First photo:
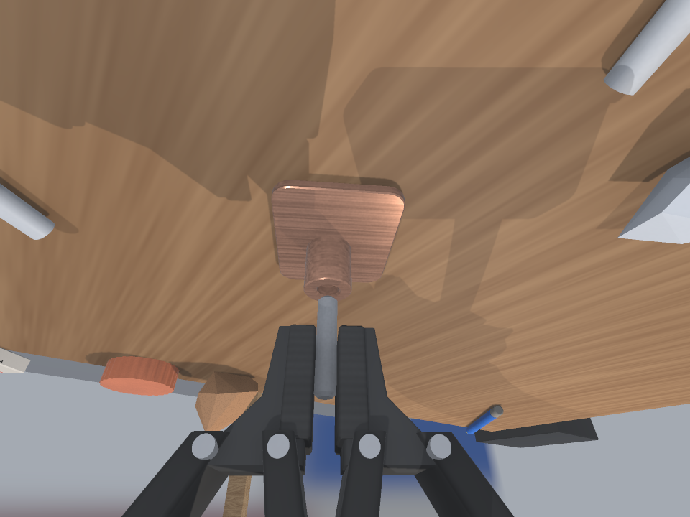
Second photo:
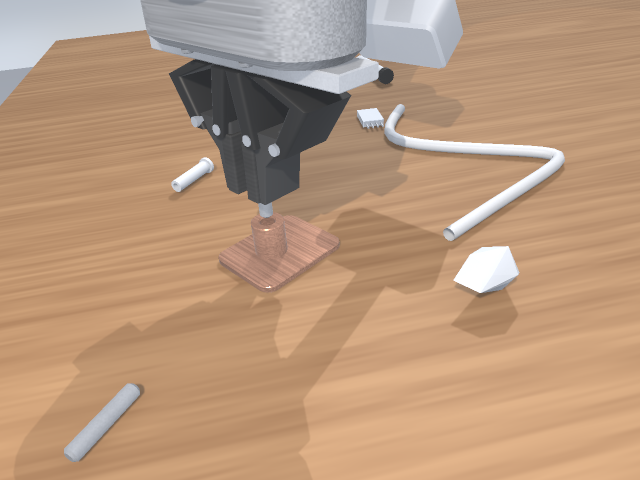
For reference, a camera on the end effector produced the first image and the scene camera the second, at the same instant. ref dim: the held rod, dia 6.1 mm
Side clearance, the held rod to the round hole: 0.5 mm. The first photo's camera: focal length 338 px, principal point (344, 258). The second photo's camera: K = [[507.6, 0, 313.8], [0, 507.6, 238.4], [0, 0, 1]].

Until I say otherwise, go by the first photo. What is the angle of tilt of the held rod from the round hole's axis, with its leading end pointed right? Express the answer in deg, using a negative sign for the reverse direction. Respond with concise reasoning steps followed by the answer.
Leading end at (327, 298)
20 mm back along its center line: (326, 361)
If it were straight, that would be at (326, 361)
The difference has a component of 0.0 px right
At about 3.56 px/mm, that's 0.0 / 3.56 = 0.0 mm
Its back end leans asin(0.0 / 20) = 0° that way
Answer: 0

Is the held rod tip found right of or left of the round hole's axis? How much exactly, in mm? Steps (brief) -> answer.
Leading end at (327, 298), round hole at (327, 291)
Gap along the axis ≈ 2.6 mm
Pushed straight in, it lands at (328, 291)
Its miss has a component of 0.2 px right
Scale that way ≈ 3.13 px/mm
Offset = 0.2 / 3.13 = 0.1 mm
Answer: right, 0.1 mm
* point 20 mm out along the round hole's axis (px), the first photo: (326, 352)
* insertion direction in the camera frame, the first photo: [0.00, -0.82, 0.58]
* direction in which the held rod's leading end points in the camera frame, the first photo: [0.00, -0.82, 0.58]
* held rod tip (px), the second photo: (266, 215)
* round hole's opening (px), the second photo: (267, 220)
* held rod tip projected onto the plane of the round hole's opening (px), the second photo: (267, 220)
